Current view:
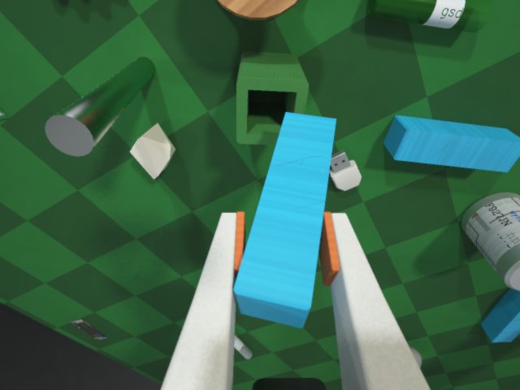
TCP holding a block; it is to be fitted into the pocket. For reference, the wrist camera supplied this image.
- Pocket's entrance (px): (270, 114)
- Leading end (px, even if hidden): (308, 133)
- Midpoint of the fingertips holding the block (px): (282, 222)
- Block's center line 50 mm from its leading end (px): (287, 232)
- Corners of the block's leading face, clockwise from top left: (287, 112), (334, 118), (326, 152), (285, 146)
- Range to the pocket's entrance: 14.1 cm
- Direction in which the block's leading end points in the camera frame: [0.23, -0.78, 0.58]
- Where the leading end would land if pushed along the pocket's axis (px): (304, 122)
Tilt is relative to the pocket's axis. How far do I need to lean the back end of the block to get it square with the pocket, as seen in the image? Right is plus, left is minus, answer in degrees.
17°
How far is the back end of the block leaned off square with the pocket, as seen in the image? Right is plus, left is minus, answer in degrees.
-17°
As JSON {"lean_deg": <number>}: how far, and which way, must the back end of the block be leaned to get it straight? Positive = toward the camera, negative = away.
{"lean_deg": 12}
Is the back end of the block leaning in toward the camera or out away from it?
away
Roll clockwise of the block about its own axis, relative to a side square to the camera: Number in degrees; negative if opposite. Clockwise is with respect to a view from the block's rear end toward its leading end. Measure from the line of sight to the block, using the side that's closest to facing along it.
-3
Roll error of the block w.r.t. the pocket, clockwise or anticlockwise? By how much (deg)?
Anticlockwise, 2°
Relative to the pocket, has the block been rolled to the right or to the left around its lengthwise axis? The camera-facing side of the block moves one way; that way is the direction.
Left
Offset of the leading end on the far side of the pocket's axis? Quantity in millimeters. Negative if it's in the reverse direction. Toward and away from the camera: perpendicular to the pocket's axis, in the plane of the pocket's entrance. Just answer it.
7.4
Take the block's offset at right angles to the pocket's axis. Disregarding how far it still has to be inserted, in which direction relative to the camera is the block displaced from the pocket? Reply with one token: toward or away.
away
